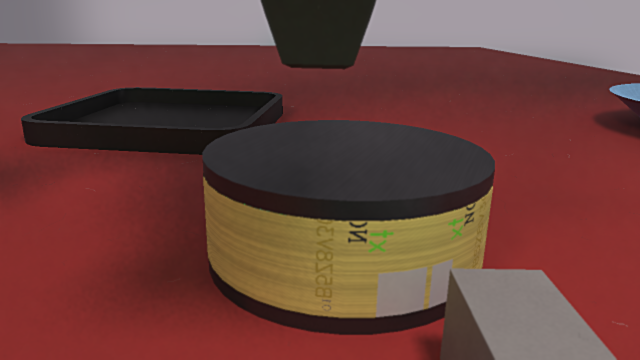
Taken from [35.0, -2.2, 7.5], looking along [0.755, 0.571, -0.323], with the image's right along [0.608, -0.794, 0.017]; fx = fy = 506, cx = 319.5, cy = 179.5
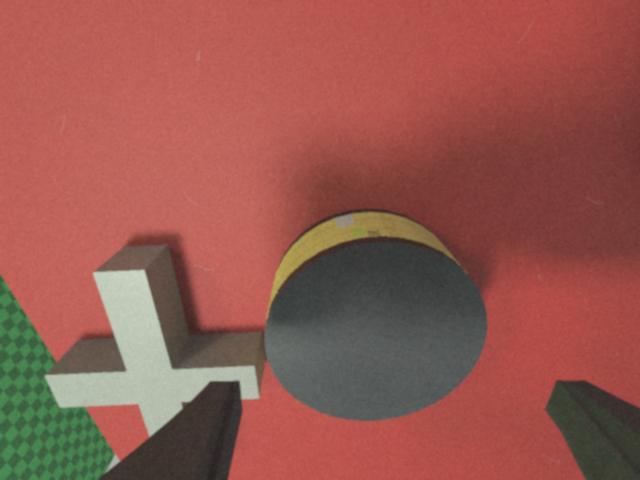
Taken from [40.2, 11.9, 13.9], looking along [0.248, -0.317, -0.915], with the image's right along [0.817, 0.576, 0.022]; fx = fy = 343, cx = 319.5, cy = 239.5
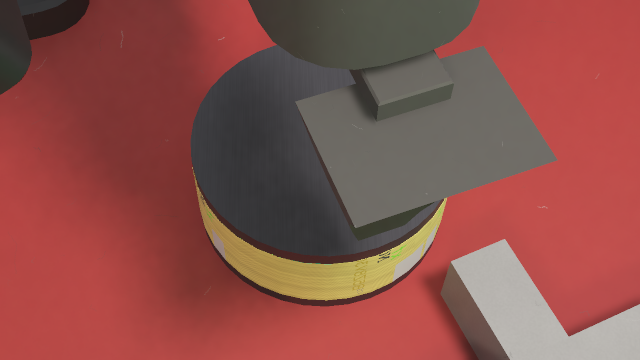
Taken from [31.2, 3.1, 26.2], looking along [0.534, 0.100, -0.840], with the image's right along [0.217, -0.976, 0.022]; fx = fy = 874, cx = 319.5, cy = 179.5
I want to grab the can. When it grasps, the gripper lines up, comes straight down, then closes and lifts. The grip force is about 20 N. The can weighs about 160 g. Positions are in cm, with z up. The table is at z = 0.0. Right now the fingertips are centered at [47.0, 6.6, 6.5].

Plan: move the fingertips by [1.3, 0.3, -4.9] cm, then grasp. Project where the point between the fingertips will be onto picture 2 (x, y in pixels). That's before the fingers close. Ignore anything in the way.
[397, 310]

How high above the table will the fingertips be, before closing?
1.5 cm

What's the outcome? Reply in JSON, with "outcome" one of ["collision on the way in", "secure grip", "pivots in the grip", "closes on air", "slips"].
{"outcome": "collision on the way in"}

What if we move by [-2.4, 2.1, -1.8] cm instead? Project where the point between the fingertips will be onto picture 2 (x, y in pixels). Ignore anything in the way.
[369, 273]

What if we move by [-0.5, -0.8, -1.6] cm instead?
[361, 365]

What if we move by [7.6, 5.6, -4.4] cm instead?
[598, 301]

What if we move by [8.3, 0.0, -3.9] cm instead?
[515, 399]
